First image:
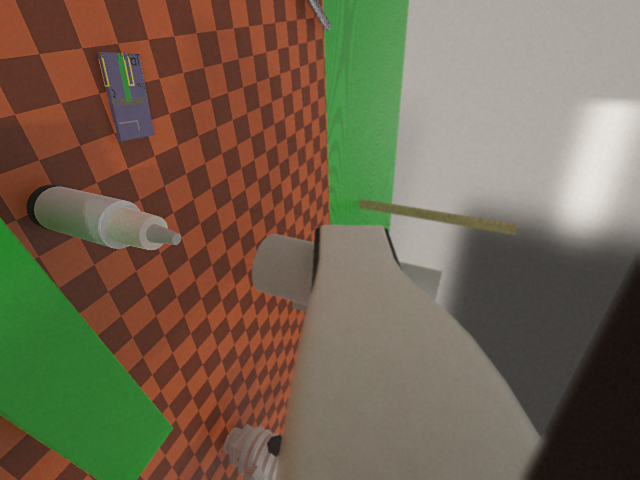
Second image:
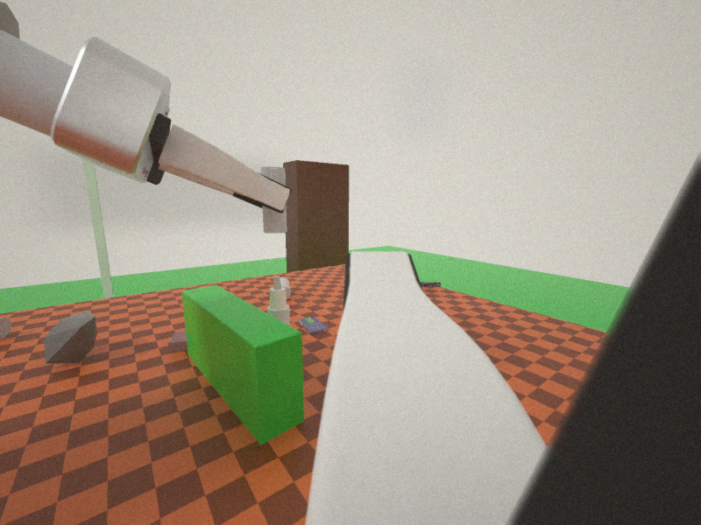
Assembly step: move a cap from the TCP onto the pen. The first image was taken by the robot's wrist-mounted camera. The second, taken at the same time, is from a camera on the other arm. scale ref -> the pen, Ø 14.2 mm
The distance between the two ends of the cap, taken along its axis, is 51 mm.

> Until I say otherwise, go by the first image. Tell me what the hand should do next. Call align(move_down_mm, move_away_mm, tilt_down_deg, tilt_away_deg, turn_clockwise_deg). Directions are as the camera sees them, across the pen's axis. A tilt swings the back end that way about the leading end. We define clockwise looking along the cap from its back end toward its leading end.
align(0.0, 0.0, 0, 0, 0)
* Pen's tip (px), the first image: (176, 239)
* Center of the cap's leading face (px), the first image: (268, 262)
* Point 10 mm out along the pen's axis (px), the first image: (198, 244)
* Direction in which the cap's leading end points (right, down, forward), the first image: [-0.91, -0.20, 0.36]
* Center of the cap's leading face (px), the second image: (275, 232)
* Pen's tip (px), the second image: (277, 276)
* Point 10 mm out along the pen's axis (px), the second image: (276, 265)
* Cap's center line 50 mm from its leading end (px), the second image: (272, 169)
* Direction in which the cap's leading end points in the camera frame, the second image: [-0.01, 0.98, 0.20]
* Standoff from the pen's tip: 37.9 mm
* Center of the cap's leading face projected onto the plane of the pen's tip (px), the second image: (277, 276)
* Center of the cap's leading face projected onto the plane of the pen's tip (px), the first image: (176, 239)
